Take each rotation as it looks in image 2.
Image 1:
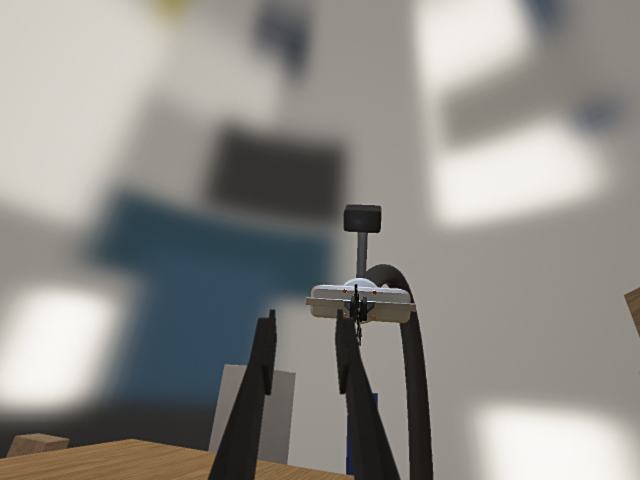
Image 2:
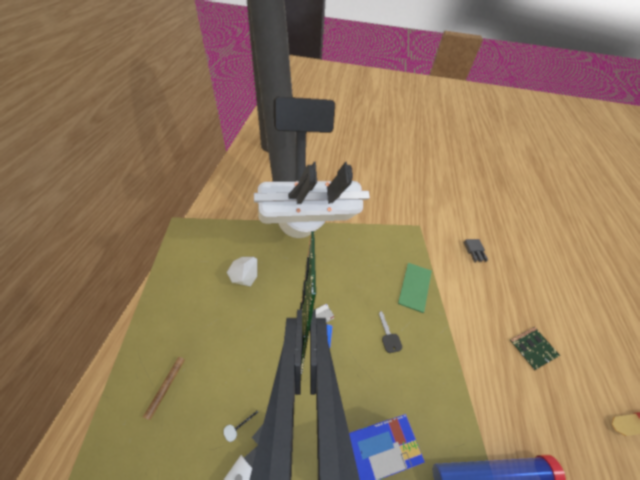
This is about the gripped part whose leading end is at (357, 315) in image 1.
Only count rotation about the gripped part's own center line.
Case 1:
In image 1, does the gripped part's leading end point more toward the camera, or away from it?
toward
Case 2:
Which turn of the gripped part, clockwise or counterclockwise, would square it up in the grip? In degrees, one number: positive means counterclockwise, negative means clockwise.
6.2
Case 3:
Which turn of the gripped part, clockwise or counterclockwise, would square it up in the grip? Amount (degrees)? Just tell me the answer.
counterclockwise, 6.2°
